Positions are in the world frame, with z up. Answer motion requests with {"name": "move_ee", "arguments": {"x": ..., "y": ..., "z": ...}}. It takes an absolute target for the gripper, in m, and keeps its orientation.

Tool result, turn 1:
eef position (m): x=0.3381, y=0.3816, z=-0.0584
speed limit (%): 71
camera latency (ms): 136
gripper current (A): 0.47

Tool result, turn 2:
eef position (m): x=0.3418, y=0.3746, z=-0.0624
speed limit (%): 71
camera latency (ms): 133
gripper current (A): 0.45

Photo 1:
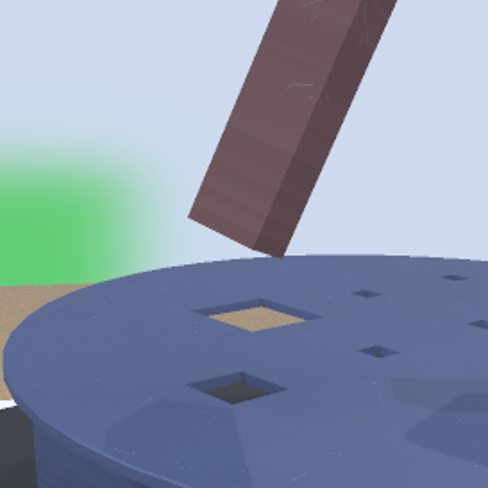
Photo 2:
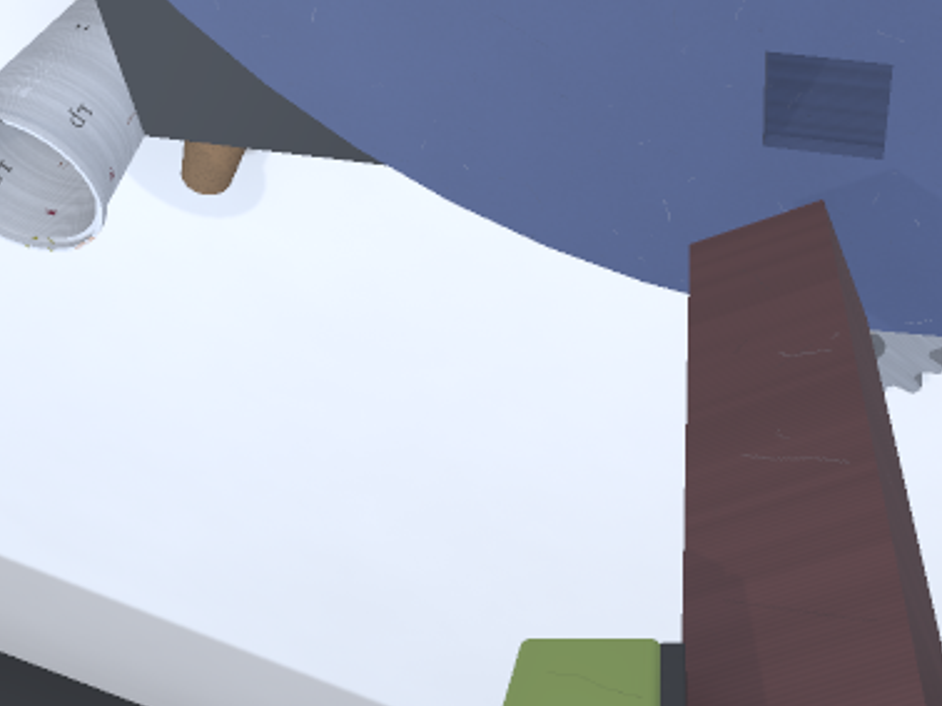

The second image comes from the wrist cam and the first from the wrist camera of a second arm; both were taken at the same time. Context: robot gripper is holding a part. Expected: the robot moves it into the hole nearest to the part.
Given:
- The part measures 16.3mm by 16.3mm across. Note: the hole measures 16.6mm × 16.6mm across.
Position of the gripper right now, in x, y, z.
x=0.3418, y=0.3746, z=-0.0624
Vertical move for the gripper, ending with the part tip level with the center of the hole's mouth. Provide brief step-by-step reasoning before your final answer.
Now at x=0.3418, y=0.3746, z=-0.0624
Move by x=0.0000, y=0.0000, z=-0.0329
x: 0.3418 + 0.0000 = 0.3418
y: 0.3746 + 0.0000 = 0.3746
z: -0.0624 - 0.0329 = -0.0953
Answer: {"name": "move_ee", "arguments": {"x": 0.3418, "y": 0.3746, "z": -0.0953}}
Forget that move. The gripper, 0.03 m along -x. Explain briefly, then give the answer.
Now at x=0.3418, y=0.3746, z=-0.0624
Move by x=-0.0300, y=0.0000, z=0.0000
x: 0.3418 - 0.0300 = 0.3118
y: 0.3746 + 0.0000 = 0.3746
z: -0.0624 + 0.0000 = -0.0624
Answer: {"name": "move_ee", "arguments": {"x": 0.3118, "y": 0.3746, "z": -0.0624}}
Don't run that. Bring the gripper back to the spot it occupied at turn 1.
{"name": "move_ee", "arguments": {"x": 0.3381, "y": 0.3816, "z": -0.0584}}
